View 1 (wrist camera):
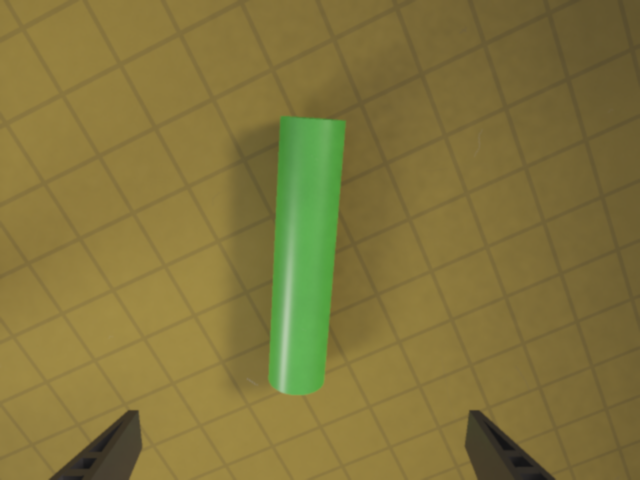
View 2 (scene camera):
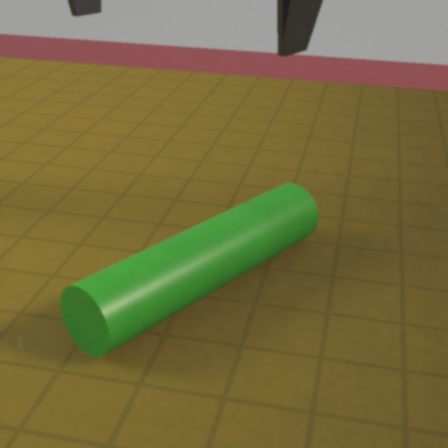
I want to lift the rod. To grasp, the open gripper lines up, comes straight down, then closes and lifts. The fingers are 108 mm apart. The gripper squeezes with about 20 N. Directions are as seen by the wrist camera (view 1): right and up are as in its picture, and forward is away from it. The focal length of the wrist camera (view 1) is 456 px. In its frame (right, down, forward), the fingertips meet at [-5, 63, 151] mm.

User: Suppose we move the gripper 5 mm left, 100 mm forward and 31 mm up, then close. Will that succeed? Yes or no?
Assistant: No

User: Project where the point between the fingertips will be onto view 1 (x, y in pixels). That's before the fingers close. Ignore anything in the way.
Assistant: [302, 298]

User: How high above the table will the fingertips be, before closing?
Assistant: 28 mm

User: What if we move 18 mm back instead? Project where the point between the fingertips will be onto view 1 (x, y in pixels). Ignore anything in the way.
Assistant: [303, 454]
